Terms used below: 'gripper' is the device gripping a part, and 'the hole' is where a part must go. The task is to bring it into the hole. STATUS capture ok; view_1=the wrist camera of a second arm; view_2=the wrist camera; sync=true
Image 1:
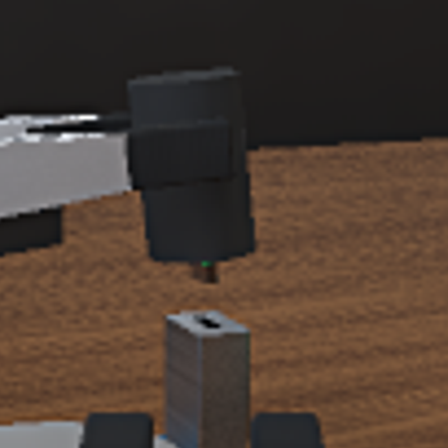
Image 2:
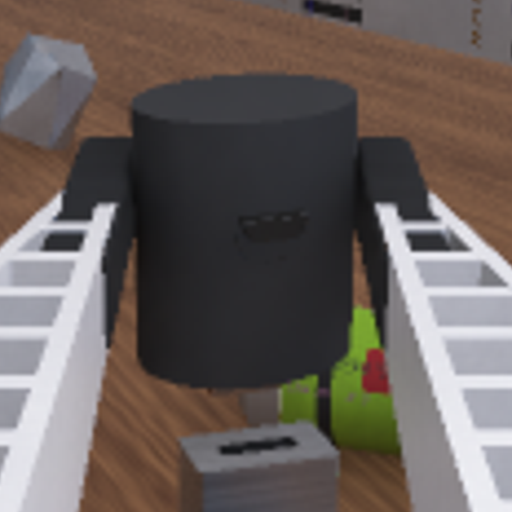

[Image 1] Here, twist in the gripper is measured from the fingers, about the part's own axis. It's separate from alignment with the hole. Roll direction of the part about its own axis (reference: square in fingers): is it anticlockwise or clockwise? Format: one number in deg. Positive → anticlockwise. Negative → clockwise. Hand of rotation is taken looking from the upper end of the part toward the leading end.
17
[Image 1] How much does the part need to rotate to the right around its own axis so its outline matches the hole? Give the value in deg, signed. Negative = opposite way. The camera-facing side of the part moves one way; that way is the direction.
1
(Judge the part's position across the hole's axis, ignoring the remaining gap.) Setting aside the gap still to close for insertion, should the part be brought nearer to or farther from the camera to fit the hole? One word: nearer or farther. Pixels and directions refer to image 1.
nearer
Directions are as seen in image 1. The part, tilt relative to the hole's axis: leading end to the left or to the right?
right
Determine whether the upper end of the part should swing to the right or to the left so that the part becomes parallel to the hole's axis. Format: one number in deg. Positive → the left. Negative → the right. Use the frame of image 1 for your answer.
-7
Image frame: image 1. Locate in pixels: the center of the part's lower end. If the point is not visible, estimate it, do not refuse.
(204, 280)
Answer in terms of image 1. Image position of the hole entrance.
(207, 322)
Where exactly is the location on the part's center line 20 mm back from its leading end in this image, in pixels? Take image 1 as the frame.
(193, 173)
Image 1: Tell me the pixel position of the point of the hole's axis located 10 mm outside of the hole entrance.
(208, 270)
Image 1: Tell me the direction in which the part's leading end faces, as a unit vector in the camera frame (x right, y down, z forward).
[0.11, 0.96, 0.26]
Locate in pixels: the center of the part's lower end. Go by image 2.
(245, 388)
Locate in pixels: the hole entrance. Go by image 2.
(257, 446)
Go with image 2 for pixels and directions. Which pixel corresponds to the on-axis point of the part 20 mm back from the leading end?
(245, 238)
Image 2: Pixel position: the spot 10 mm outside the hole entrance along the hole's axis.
(259, 370)
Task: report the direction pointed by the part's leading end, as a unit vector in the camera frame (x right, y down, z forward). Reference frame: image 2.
[0.00, 0.95, 0.30]
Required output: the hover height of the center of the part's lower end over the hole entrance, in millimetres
7.8 mm
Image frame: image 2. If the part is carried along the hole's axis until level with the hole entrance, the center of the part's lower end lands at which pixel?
(245, 447)
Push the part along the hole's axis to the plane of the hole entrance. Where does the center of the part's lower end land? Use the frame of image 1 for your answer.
(204, 321)
